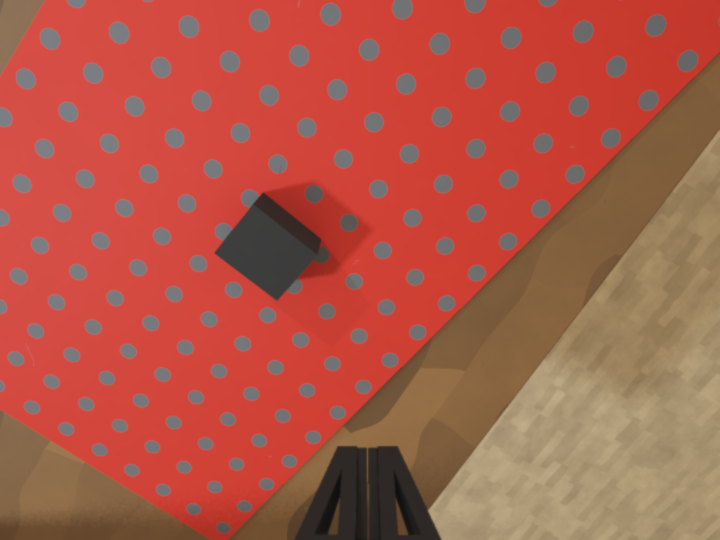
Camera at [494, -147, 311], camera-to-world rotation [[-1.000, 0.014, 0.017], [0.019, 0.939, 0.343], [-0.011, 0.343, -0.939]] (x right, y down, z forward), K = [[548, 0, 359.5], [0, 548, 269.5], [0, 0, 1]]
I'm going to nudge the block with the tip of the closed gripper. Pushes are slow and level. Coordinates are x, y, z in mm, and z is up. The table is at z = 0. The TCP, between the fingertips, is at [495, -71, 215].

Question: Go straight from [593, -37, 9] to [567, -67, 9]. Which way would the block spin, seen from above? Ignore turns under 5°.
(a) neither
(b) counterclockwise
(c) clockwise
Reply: c
